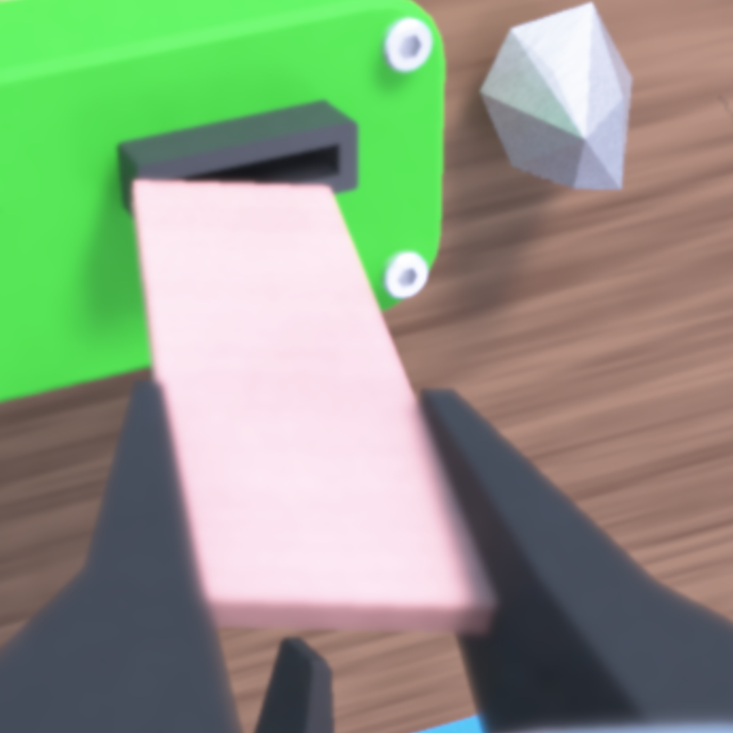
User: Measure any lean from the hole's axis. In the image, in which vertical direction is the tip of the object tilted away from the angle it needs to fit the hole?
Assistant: Up
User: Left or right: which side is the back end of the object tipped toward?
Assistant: Left
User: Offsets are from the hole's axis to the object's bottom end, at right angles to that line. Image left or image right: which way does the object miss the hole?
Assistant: Image left
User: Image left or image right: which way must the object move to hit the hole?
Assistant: Image right
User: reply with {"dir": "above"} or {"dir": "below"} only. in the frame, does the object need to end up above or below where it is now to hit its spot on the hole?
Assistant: {"dir": "below"}
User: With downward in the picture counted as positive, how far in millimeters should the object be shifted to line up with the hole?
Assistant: +2 mm
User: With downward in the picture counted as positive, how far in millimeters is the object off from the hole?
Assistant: -2 mm
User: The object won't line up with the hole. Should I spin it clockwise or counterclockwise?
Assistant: Spin it 9° counterclockwise.
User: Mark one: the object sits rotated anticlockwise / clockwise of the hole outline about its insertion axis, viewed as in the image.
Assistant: clockwise
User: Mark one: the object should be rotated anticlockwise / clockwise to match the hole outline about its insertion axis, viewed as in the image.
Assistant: anticlockwise
